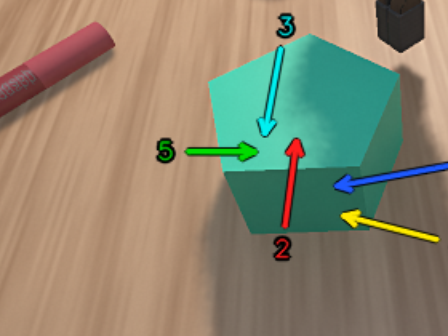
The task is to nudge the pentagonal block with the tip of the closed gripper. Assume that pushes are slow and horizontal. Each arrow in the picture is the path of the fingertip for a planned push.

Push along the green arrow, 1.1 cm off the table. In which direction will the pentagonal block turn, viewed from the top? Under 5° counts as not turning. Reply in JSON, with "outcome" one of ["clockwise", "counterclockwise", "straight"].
{"outcome": "straight"}
